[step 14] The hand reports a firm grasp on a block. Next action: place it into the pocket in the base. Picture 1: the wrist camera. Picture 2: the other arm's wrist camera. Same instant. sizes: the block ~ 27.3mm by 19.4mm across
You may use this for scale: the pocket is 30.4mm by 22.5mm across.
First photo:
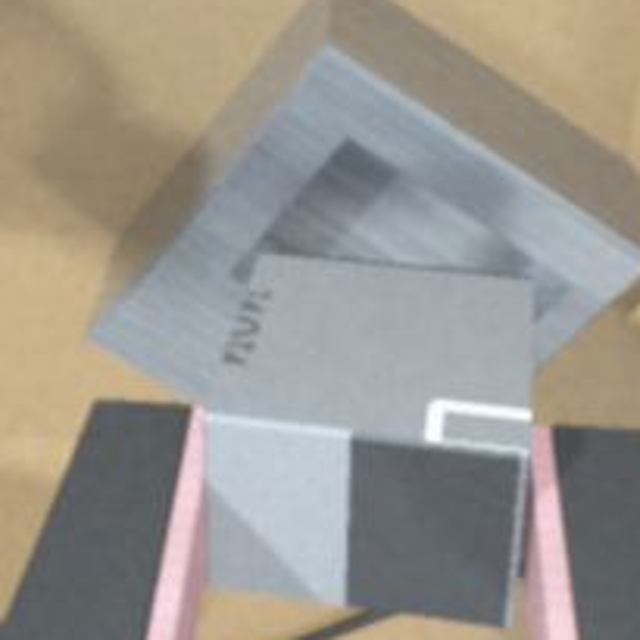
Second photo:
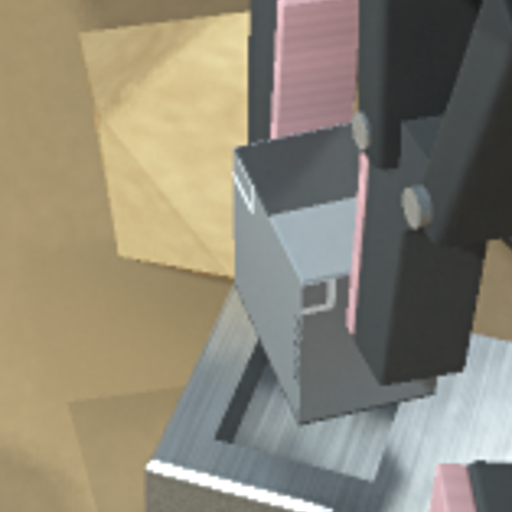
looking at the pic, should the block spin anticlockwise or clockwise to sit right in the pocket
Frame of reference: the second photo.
clockwise
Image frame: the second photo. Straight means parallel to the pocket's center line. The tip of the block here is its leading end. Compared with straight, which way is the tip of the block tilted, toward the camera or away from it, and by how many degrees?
Away from the camera, 6.3°
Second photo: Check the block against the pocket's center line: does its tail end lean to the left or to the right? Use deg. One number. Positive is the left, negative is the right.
1.4
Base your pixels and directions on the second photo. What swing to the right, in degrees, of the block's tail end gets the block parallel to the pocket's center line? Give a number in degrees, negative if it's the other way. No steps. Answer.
1.4
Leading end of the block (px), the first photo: (392, 341)
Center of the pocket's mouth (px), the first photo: (398, 280)
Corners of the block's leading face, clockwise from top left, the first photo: (262, 248), (534, 274), (519, 432), (262, 402)
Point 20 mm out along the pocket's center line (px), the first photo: (396, 401)
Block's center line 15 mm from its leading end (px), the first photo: (375, 431)
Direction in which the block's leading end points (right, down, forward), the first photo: [0.19, -0.42, 0.89]
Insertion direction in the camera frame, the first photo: [0.10, -0.48, 0.87]
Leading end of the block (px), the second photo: (331, 340)
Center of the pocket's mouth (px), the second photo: (320, 388)
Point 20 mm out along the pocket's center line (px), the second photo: (328, 282)
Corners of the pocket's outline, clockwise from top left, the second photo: (272, 305), (421, 340), (373, 481), (213, 439)
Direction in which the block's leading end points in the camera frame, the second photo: [0.10, 0.78, 0.61]
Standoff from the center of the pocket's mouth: 9.6 mm
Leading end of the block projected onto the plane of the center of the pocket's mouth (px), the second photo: (327, 390)
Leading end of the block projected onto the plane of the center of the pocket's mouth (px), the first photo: (393, 286)
